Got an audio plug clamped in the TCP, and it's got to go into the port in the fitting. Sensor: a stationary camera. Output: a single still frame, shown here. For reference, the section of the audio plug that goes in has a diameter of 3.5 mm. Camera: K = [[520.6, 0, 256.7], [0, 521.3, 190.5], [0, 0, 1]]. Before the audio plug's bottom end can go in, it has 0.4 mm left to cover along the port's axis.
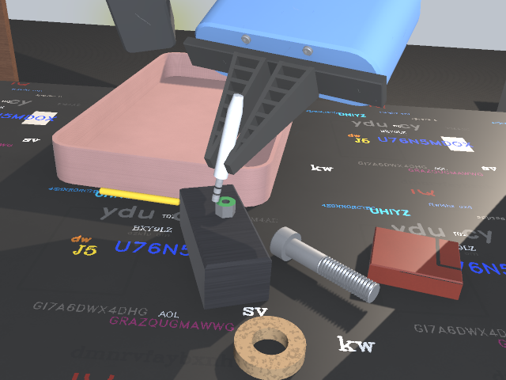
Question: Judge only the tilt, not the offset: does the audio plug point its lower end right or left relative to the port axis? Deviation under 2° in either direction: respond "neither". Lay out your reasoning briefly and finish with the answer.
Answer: Lower end at (215, 201)
50 mm back along its center line: (236, 104)
If it were straight, that would be at (217, 102)
The difference has a component of 19.4 px right
At about 2.28 px/mm, that's 19.4 / 2.28 = 8.5 mm
Its top leans asin(8.5 / 50) = 10° that way, so its lower end points left
So: Left
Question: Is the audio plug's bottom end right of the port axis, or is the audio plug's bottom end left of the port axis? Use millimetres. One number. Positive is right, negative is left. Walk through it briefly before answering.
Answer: Lower end at (215, 201), port at (225, 201)
Gap along the axis ≈ 0.4 mm
Pushed straight in, it lands at (214, 201)
Its miss has a component of 10.8 px left
Scale that way ≈ 2.07 px/mm
Offset = 10.8 / 2.07 = 5.2 mm
So: -5.2
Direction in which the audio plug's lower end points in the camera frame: [-0.23, 0.86, 0.46]
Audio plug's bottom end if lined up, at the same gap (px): (225, 200)
